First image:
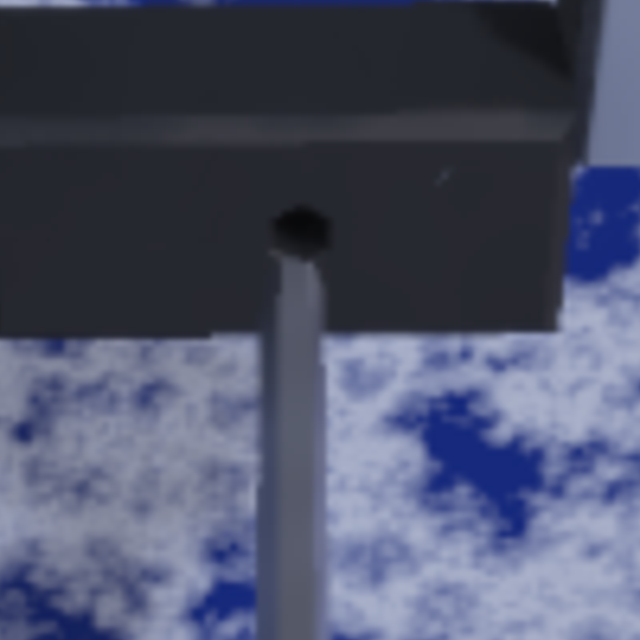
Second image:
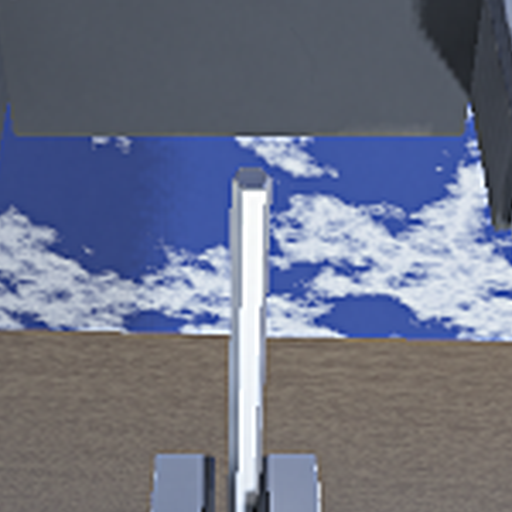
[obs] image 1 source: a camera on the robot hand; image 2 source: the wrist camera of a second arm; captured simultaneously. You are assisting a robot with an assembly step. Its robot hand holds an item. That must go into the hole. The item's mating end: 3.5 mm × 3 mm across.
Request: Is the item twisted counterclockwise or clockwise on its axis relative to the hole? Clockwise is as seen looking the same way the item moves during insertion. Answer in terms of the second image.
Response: counterclockwise

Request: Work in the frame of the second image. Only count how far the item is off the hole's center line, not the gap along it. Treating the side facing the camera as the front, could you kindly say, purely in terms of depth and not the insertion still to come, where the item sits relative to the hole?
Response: In front of it

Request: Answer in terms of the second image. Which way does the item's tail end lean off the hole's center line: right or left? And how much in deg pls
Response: left, 0.7°

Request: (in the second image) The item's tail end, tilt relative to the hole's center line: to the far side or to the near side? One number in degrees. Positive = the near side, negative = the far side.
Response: 0.0
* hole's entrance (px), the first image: (300, 237)
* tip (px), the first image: (292, 282)
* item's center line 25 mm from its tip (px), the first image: (292, 553)
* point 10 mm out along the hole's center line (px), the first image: (303, 327)
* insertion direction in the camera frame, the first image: [0.00, -0.69, 0.72]
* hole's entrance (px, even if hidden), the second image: (259, 89)
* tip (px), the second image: (251, 177)
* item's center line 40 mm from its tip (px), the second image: (244, 460)
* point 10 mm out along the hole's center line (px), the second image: (258, 178)
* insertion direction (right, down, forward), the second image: [0.00, -0.82, -0.57]
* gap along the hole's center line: 8.2 mm
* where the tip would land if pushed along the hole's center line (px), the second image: (252, 103)
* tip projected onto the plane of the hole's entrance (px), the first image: (290, 209)
